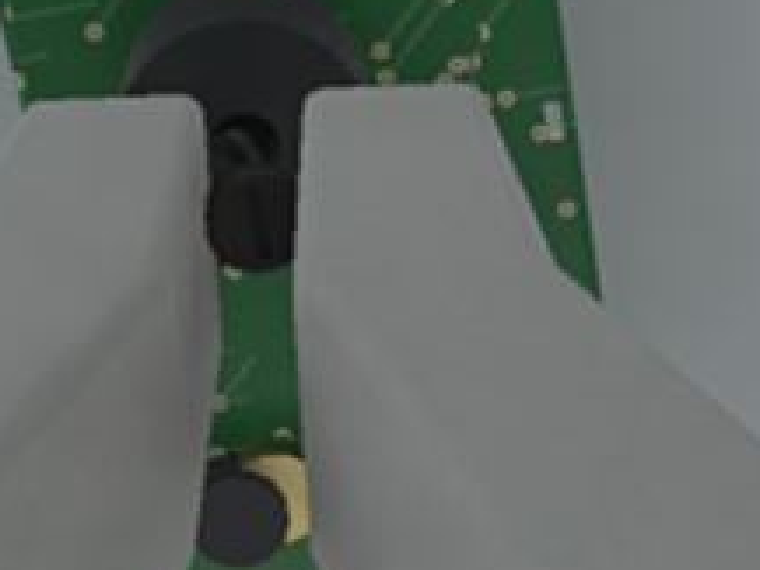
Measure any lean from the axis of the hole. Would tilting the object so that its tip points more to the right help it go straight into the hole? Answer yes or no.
yes

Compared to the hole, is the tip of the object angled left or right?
Left.

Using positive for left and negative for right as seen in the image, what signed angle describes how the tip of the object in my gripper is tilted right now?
4.2°

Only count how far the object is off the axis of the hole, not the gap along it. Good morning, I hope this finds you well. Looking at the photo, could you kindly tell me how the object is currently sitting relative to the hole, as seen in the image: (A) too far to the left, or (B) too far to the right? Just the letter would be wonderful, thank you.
A

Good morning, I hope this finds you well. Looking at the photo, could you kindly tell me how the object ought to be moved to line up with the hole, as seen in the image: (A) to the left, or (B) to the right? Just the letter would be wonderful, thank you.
B

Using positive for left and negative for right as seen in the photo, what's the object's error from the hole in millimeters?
+0.6 mm

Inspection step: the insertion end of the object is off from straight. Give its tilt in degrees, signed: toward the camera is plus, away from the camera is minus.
-7.1°

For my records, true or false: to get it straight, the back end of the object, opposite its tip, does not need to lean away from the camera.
False

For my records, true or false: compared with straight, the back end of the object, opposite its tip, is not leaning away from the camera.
True
